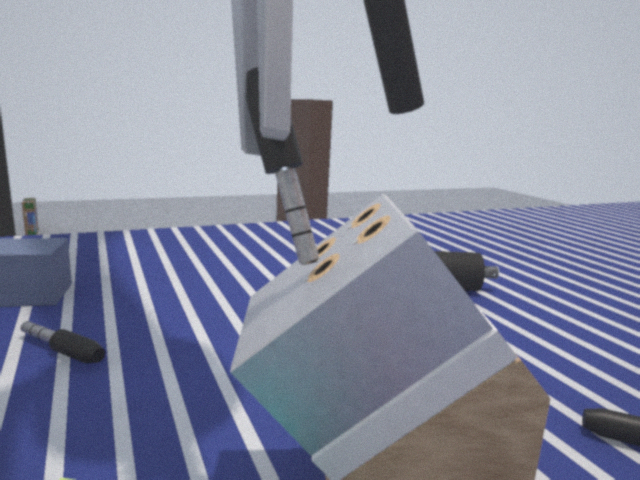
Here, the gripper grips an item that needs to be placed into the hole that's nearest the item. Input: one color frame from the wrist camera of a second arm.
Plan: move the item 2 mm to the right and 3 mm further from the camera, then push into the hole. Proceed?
Not yet. That move goes the wrong way. Swing the item's rear end 25° to the left and 12° nearer to the camera, pivoting on its tip. Move the item 2 mm to the right and 3 mm nearer to the camera. Then guide it straight in.
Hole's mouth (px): (323, 267)
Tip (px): (310, 263)
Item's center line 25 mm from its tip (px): (288, 184)
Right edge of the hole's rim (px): (332, 260)
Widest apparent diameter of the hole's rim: 23 px
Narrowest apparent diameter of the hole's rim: 6 px
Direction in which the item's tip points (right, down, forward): [0.26, 0.97, 0.00]
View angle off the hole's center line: 74°
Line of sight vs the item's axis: 88°
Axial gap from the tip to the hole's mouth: 3 mm
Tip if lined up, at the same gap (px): (317, 260)
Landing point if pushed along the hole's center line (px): (315, 270)
